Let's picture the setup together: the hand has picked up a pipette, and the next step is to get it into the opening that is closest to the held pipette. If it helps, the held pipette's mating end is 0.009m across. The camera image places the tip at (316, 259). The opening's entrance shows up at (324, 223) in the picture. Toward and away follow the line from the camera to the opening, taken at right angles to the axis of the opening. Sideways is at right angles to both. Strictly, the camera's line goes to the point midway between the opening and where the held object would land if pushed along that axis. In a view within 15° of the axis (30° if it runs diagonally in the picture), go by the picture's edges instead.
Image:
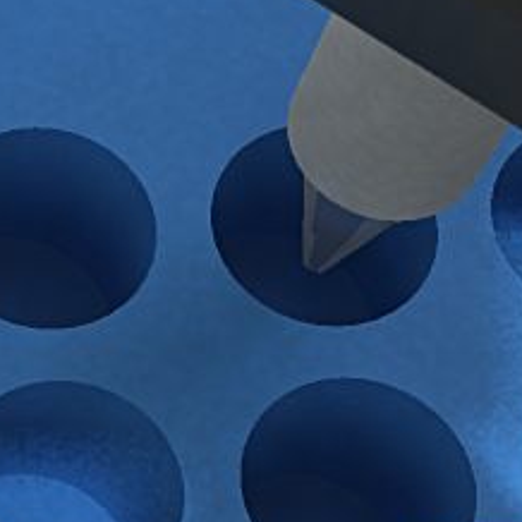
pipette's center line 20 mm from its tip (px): (396, 113)
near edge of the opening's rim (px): (275, 311)
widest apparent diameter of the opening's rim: 231 px
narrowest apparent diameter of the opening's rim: 196 px
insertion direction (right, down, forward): [0.02, 0.41, 0.91]
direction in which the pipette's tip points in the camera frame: [0.02, 0.41, 0.91]
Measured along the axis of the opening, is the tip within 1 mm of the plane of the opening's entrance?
yes
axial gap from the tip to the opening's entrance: 0.2 mm
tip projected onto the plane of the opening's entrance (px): (316, 260)
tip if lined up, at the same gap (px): (324, 222)
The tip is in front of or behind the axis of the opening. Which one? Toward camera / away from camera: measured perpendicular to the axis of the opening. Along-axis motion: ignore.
in front
